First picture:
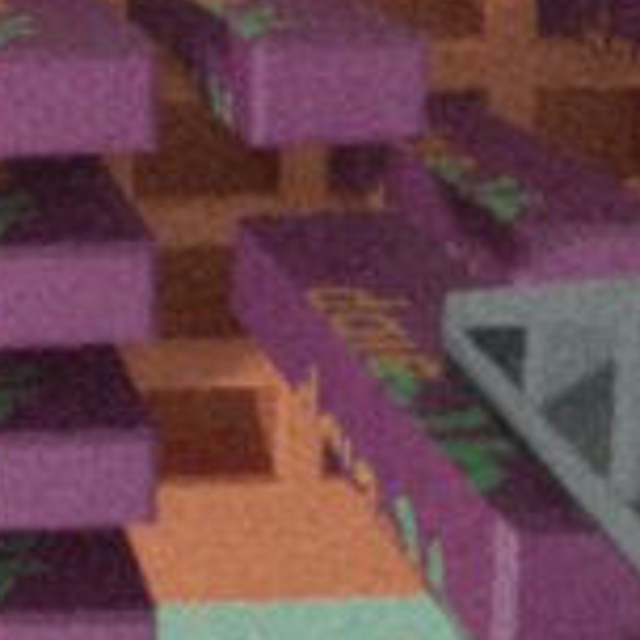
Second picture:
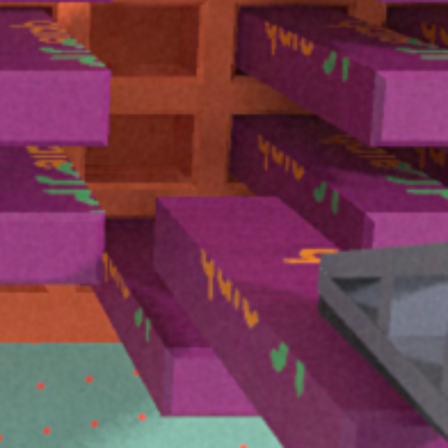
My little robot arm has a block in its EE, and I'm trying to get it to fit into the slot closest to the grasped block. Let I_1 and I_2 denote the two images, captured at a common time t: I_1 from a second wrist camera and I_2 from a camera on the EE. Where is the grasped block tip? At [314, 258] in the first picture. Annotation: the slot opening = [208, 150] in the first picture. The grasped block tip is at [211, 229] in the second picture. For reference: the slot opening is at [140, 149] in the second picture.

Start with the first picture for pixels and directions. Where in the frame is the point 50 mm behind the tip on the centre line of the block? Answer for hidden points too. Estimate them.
[516, 470]

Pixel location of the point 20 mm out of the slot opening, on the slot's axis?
[248, 193]

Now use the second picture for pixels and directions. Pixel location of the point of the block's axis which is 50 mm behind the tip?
[355, 382]

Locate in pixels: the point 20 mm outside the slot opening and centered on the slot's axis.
[169, 181]

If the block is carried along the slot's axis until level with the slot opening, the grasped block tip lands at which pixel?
[138, 149]

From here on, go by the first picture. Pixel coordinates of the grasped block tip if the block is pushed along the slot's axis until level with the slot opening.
[210, 150]
